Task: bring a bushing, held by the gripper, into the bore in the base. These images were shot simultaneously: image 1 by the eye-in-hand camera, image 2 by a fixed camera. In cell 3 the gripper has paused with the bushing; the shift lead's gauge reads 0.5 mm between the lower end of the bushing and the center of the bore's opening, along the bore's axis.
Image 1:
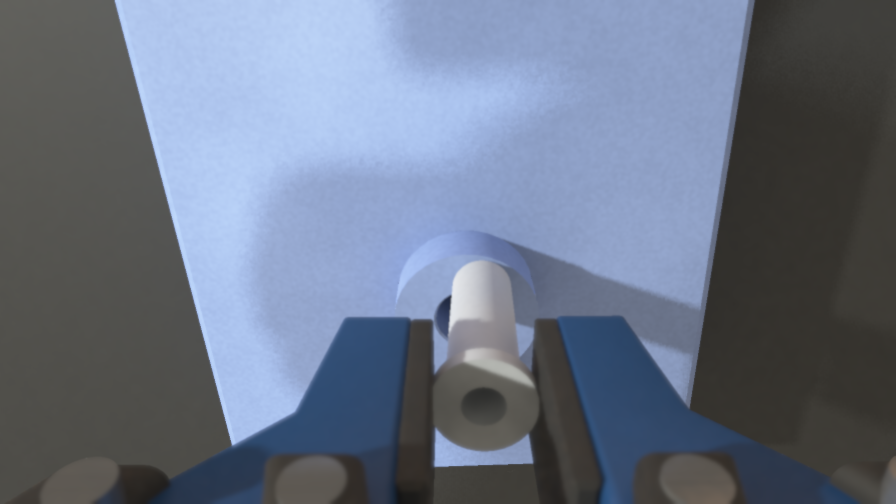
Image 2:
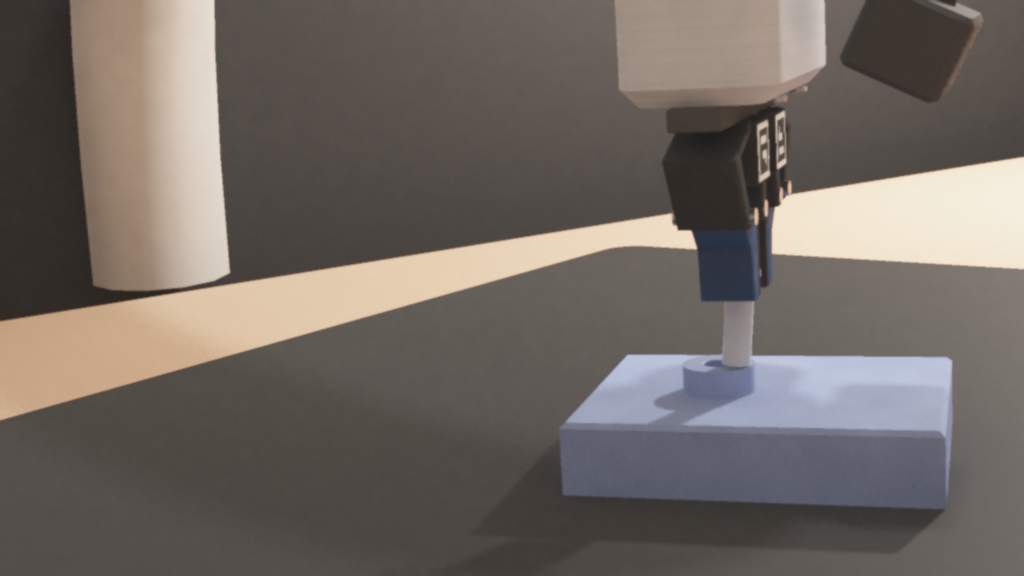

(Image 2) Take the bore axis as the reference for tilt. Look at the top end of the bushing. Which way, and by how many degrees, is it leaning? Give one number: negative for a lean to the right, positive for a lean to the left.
-5°

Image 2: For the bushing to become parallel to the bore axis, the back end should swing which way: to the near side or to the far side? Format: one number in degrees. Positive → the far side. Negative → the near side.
-1

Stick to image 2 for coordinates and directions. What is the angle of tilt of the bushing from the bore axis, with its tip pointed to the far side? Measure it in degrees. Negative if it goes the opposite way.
-1

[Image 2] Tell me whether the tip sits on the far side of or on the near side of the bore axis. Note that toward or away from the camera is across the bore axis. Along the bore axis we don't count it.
near side

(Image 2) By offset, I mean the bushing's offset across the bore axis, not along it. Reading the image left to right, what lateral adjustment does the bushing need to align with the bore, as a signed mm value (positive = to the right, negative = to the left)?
-5.0 mm

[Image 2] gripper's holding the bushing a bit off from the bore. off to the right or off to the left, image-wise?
to the right
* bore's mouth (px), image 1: [466, 319]
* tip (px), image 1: [481, 287]
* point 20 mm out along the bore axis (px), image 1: [471, 413]
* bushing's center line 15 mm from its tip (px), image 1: [482, 342]
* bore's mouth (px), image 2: [718, 363]
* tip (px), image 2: [736, 363]
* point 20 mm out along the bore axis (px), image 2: [716, 294]
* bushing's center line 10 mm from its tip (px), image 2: [738, 329]
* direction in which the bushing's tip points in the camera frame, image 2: [-0.02, 0.99, 0.17]
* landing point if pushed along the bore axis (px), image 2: [736, 365]
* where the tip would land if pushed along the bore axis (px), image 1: [481, 285]
